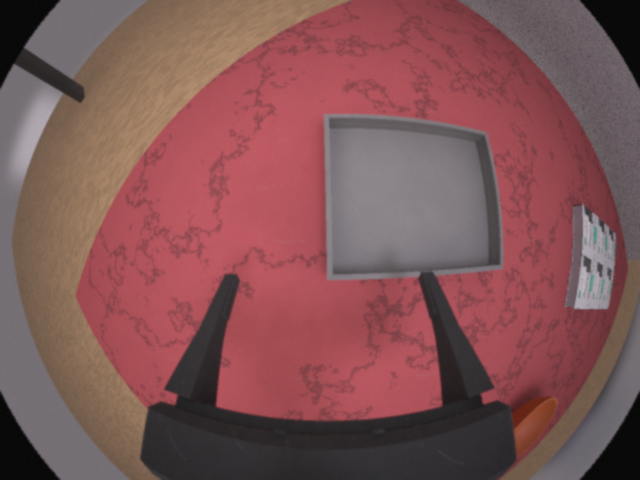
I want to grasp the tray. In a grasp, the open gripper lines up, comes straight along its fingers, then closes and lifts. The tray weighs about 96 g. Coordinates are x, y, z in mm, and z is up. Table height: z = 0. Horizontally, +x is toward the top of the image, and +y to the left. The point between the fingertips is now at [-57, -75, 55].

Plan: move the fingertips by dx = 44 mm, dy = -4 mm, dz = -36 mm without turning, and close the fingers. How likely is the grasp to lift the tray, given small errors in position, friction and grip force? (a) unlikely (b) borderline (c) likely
b

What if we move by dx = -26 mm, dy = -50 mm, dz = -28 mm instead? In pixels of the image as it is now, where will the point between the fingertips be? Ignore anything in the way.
[397, 306]

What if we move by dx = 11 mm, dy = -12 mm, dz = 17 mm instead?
[354, 259]

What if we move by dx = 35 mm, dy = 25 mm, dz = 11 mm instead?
[282, 213]
